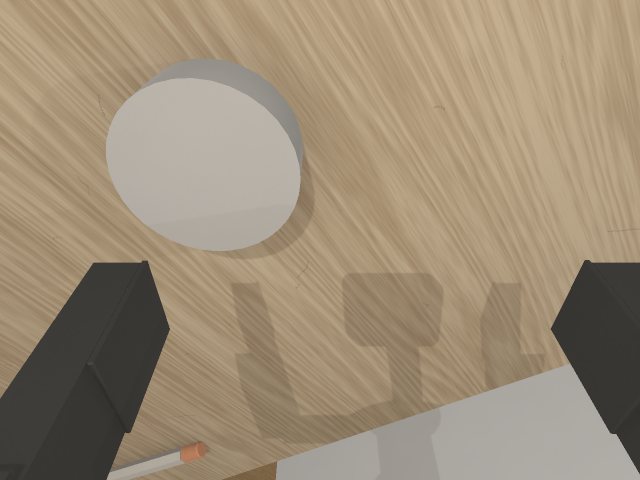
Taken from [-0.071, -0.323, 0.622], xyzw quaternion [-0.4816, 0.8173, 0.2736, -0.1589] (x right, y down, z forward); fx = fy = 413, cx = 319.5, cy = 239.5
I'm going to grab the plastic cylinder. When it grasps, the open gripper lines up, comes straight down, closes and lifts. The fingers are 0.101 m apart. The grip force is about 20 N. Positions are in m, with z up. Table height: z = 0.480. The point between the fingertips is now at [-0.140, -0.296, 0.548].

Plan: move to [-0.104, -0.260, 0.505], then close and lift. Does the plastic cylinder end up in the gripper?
No

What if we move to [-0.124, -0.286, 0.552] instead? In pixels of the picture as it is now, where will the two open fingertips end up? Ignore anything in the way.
[71, 279] and [511, 279]

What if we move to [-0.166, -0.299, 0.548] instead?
[229, 351] and [590, 351]

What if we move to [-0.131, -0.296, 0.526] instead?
[164, 221] and [523, 221]
